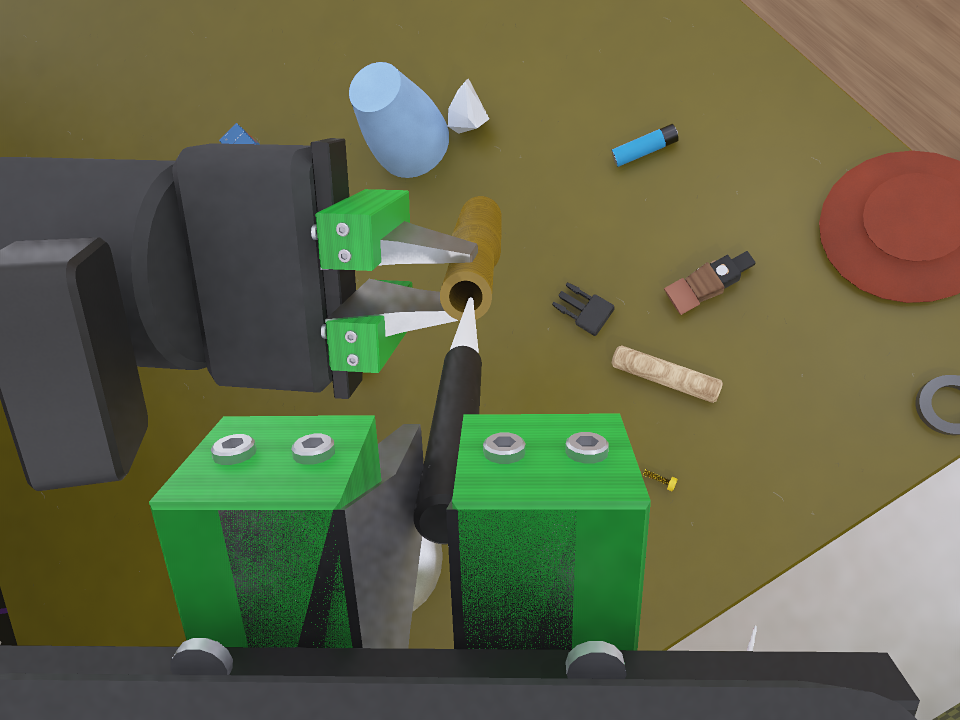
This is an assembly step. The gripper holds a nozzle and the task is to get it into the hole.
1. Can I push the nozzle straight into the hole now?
No. Move the nozzle 1.7 mm left. Then slide it straight in.
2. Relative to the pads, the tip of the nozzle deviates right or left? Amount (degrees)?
left, 0.9°
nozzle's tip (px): (470, 300)
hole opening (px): (465, 296)
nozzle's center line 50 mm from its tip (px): (463, 361)
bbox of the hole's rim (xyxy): [449, 280, 482, 312]
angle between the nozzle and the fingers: 1.2°
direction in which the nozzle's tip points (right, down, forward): [0.02, -0.37, 0.93]
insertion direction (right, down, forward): [0.03, -0.38, 0.92]
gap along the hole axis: 2.7 mm
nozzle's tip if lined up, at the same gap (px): (465, 299)
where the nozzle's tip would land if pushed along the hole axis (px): (471, 297)
